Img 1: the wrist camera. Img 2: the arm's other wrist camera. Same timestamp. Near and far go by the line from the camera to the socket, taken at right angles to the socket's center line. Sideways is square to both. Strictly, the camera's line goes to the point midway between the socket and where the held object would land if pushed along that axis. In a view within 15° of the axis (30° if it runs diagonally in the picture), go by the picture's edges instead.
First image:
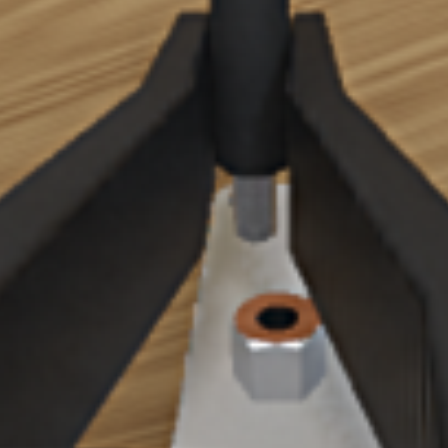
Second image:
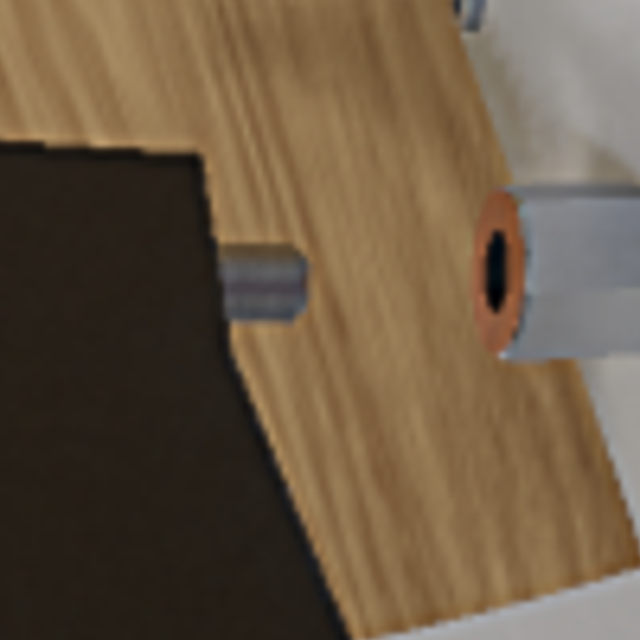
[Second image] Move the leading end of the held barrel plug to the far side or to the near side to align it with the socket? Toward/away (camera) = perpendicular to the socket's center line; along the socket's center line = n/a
Near side
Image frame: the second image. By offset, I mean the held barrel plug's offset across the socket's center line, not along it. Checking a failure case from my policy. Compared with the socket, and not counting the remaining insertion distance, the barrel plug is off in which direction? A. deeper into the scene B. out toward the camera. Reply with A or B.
A
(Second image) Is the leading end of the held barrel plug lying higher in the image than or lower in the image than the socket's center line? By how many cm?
Lower, 0.08 cm
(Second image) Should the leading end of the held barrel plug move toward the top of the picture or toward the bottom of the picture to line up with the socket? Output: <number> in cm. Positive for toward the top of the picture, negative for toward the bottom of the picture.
0.08
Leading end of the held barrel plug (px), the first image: [256, 234]
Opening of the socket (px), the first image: [277, 318]
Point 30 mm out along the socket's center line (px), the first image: [272, 115]
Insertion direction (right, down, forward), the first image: [0.00, 0.92, 0.38]
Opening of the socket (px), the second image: [497, 271]
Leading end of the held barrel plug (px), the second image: [304, 284]
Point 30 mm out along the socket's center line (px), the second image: [34, 260]
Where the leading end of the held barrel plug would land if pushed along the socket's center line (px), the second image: [484, 284]
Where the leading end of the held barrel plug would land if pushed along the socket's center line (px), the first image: [259, 311]
